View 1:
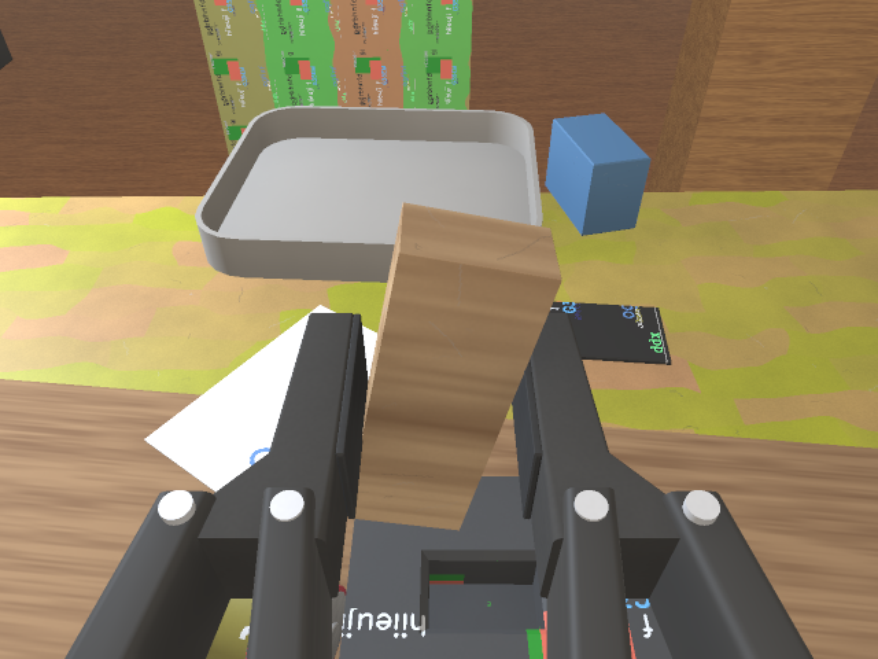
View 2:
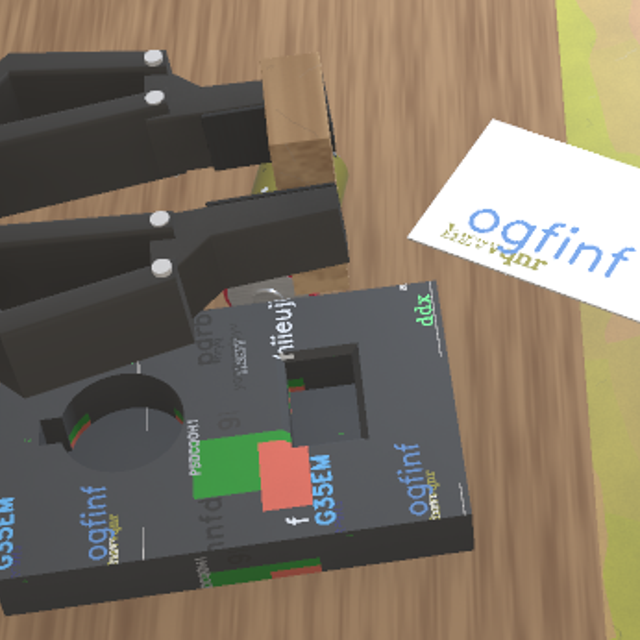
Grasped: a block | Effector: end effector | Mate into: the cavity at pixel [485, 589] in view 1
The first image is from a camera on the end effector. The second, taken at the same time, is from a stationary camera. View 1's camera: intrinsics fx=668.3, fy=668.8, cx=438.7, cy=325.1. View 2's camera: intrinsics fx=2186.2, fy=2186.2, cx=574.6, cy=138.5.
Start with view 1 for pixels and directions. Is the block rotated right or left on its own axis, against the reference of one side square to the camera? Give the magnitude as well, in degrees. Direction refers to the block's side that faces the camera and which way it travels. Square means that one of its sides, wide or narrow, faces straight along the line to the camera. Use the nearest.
12 degrees right
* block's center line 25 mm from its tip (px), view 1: (425, 425)
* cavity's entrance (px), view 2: (321, 395)
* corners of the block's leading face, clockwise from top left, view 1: (352, 464), (457, 477), (459, 530), (346, 518)
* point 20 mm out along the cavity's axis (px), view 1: (489, 547)
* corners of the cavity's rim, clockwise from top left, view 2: (283, 357), (351, 349), (360, 433), (290, 443)
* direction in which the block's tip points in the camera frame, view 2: [-0.02, 0.55, 0.83]
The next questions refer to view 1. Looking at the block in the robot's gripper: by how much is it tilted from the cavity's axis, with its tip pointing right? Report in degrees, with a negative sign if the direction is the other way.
-12
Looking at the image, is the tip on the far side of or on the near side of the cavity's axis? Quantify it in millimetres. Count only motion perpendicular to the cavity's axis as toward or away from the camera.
3.4 mm to the far side
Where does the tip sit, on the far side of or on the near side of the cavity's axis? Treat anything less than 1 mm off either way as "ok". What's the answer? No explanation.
far side
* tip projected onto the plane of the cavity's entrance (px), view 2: (330, 337)
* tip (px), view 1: (404, 496)
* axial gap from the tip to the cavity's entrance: 34.8 mm
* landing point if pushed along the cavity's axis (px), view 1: (409, 575)
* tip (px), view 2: (317, 251)
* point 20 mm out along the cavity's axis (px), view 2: (314, 346)
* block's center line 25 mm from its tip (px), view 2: (310, 200)
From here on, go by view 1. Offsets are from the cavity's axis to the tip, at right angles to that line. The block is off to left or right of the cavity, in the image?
Left
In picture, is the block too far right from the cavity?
No
